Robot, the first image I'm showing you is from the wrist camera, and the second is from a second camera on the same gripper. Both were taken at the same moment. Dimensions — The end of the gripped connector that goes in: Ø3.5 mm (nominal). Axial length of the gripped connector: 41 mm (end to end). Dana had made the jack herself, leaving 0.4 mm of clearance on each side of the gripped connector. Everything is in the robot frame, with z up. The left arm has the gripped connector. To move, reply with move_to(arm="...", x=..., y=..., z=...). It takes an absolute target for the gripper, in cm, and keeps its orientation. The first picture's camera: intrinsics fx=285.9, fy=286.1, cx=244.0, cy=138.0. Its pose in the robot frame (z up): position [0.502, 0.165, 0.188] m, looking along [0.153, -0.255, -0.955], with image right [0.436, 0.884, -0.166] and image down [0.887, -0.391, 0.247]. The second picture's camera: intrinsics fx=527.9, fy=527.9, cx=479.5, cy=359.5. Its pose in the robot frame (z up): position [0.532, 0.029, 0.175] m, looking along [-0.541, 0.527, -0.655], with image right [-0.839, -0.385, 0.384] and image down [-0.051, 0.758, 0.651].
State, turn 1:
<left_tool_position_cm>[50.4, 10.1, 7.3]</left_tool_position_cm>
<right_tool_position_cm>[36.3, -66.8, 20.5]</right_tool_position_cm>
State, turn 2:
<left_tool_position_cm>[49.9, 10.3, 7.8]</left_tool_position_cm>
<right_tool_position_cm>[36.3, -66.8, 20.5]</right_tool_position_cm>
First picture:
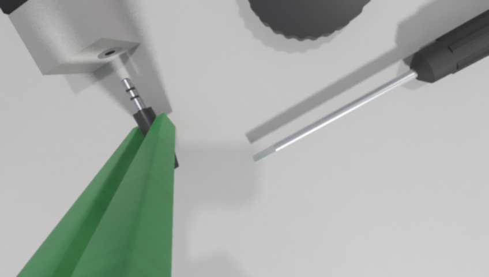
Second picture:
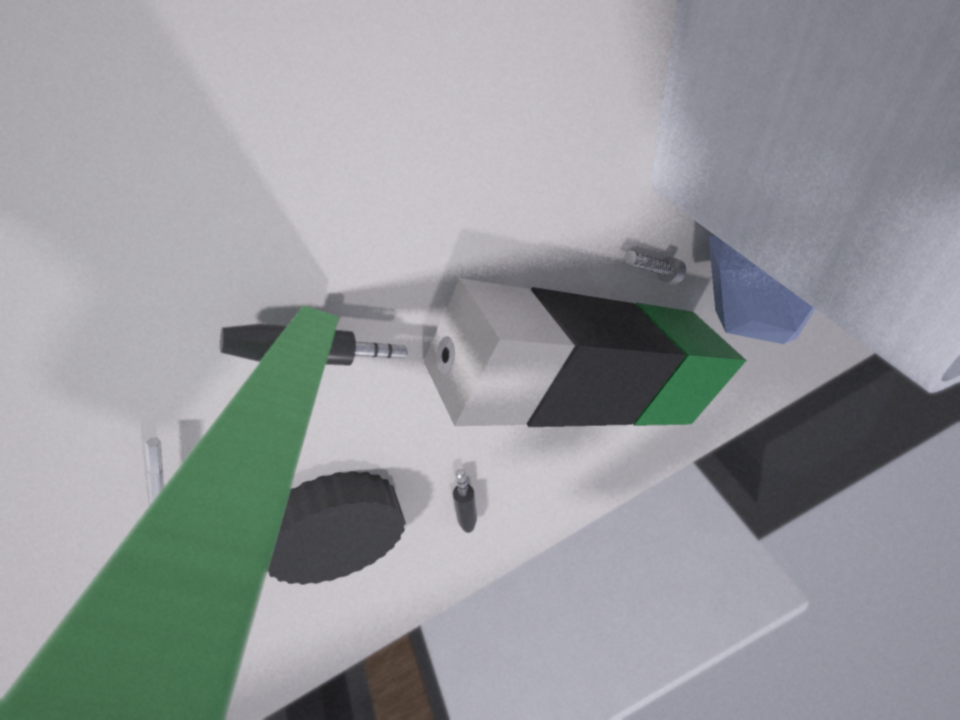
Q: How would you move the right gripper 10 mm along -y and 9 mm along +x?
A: move_to(arm="right", x=37.2, y=-67.8, z=20.5)
